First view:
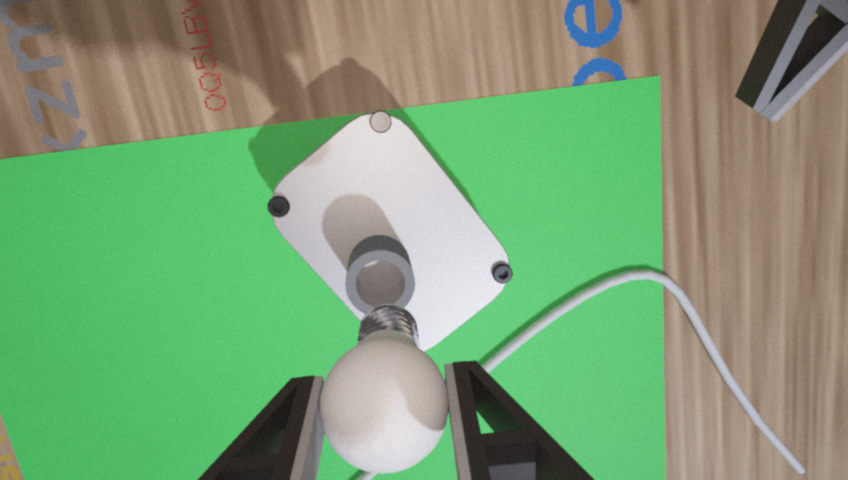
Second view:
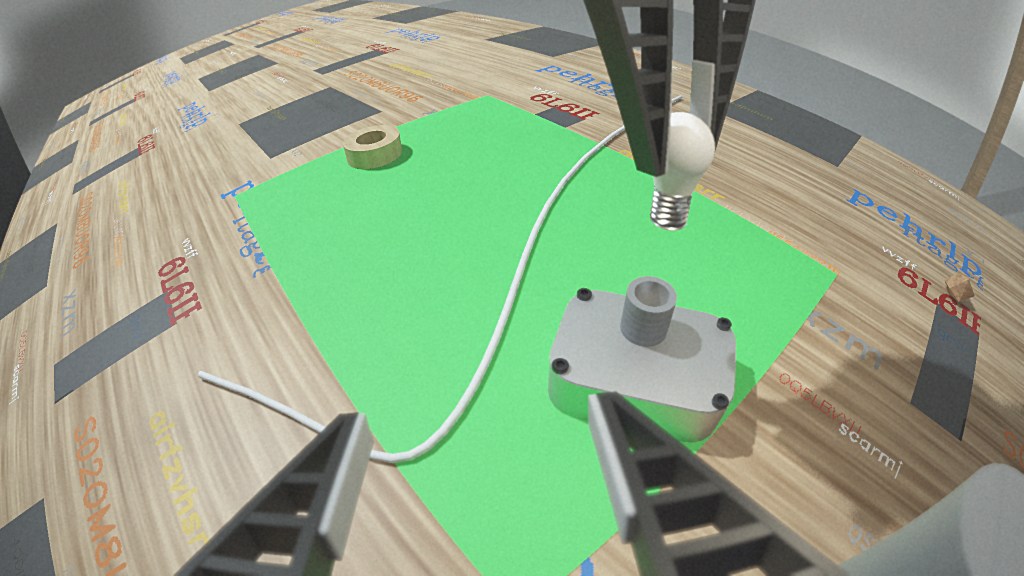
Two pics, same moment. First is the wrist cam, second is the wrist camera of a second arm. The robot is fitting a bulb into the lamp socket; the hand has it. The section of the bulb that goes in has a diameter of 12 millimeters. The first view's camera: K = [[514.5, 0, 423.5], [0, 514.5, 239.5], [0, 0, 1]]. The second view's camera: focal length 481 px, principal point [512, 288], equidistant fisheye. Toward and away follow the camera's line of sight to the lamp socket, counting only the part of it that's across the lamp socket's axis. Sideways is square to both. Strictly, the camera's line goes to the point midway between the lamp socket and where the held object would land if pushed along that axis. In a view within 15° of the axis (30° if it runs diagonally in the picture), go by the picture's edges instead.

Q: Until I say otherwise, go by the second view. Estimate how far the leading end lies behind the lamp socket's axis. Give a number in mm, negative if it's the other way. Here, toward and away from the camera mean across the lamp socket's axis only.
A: -1.5

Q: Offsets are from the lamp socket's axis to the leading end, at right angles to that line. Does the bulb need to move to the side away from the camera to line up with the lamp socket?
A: Yes

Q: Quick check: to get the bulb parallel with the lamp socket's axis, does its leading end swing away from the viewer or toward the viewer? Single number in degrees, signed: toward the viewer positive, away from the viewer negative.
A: -5

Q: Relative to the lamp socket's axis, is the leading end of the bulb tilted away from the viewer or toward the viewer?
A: toward

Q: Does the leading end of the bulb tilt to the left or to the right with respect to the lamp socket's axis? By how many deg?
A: right, 1 degree

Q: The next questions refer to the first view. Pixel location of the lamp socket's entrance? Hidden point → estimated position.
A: [380, 284]

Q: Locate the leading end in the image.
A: [389, 329]

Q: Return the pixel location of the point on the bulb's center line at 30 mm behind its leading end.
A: [383, 424]

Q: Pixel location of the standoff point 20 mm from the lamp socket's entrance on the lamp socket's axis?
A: [381, 312]

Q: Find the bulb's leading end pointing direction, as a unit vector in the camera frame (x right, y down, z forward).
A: [-0.04, -0.29, 0.96]

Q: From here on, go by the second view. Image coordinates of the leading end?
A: [667, 221]

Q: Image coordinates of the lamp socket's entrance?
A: [652, 293]

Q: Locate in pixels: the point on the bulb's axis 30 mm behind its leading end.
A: [683, 129]

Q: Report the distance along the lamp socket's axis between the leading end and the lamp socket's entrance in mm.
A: 32.2 mm

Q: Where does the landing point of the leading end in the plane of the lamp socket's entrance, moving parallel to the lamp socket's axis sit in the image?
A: [651, 296]

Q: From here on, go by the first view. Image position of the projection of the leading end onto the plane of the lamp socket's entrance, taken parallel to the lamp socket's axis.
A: [385, 281]

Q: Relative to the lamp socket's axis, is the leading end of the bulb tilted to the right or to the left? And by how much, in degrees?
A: right, 4 degrees

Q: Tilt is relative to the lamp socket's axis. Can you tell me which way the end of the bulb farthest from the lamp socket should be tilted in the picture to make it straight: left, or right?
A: Right

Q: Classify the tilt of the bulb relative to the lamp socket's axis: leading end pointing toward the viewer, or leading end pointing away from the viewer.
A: toward

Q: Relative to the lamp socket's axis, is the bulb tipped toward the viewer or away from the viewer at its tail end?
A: away
